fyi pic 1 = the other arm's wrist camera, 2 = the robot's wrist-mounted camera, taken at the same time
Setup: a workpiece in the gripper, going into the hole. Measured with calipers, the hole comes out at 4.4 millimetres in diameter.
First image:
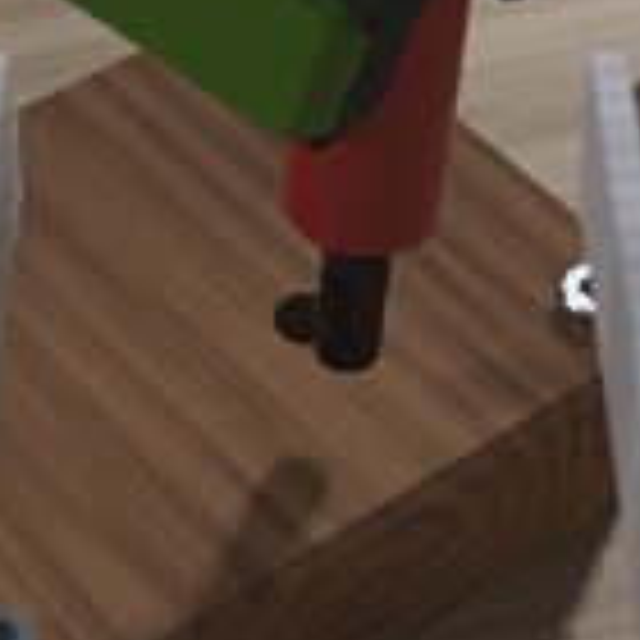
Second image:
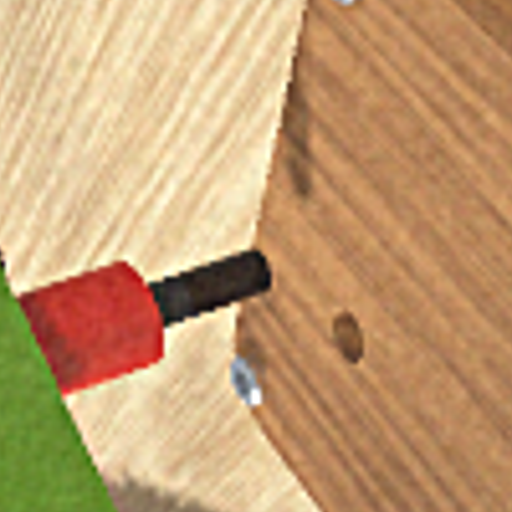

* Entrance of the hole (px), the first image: [308, 318]
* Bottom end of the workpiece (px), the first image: [346, 351]
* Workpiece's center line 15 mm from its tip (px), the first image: [368, 151]
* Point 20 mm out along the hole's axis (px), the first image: [319, 69]
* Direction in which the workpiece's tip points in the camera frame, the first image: [-0.06, 0.76, 0.65]
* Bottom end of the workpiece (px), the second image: [260, 269]
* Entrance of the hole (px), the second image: [347, 335]
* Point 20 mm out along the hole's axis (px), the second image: [122, 399]
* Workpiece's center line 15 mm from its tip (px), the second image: [94, 327]
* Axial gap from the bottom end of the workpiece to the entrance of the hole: 4.4 mm
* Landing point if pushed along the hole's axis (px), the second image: [308, 256]
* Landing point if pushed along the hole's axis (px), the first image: [343, 403]
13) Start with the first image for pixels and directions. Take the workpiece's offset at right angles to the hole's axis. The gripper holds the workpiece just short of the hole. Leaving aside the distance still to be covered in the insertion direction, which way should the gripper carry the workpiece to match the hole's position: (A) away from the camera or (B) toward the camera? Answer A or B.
A
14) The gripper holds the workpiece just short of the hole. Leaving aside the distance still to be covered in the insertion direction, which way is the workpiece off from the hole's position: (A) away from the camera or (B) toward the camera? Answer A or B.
B
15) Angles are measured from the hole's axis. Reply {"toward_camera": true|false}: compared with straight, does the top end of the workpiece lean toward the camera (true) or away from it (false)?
{"toward_camera": false}
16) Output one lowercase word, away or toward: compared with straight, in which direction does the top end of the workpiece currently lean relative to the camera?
away
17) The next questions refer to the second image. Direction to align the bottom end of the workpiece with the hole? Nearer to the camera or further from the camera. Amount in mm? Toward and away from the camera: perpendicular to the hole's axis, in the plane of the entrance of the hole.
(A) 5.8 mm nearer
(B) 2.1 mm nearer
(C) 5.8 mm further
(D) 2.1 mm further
B
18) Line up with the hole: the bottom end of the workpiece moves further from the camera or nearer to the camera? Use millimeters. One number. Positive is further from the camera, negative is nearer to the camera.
-2.1
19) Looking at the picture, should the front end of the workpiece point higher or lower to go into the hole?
lower
